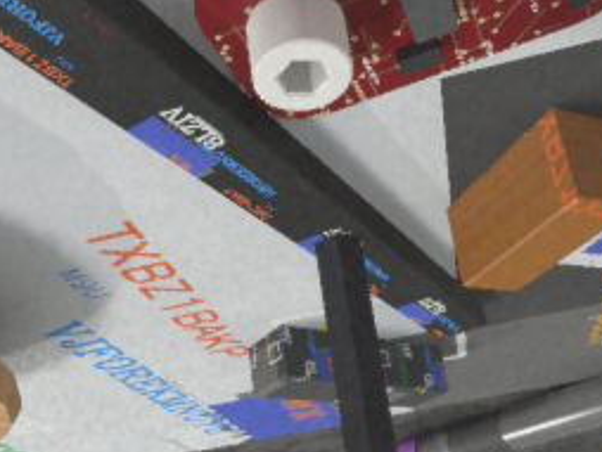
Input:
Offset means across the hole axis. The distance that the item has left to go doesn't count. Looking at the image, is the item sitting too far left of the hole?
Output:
No

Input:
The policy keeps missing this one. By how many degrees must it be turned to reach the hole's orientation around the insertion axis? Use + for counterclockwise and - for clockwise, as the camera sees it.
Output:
16°
